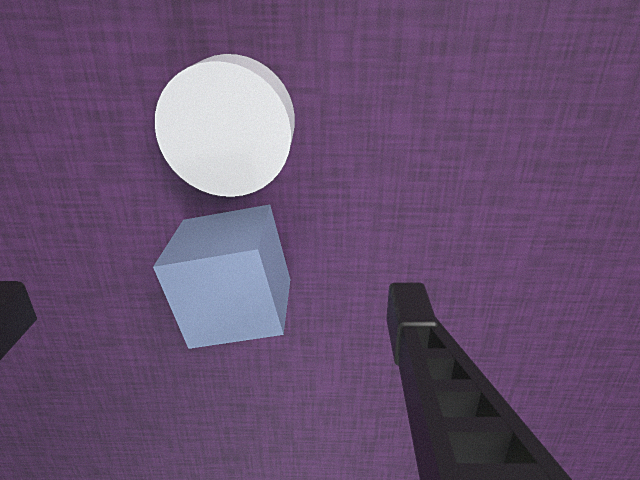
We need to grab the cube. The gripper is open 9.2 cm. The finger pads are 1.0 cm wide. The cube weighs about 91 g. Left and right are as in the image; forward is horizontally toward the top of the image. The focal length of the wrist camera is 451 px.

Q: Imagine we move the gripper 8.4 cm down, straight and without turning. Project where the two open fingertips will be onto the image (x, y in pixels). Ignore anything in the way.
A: (146, 183) and (363, 183)

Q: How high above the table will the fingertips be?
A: 3.2 cm

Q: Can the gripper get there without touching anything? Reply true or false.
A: true

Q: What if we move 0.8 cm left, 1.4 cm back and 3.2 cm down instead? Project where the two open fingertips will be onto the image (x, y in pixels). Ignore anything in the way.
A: (75, 277) and (349, 278)

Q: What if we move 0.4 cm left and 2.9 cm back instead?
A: (48, 383) and (366, 385)

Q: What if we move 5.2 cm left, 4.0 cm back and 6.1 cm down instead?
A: (21, 291) and (239, 292)

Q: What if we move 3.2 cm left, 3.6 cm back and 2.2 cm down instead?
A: (5, 347) and (275, 348)

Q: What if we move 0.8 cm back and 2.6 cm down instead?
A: (86, 273) and (375, 274)

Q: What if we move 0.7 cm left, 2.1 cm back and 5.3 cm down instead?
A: (107, 263) and (347, 264)

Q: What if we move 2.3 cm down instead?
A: (75, 256) and (378, 257)
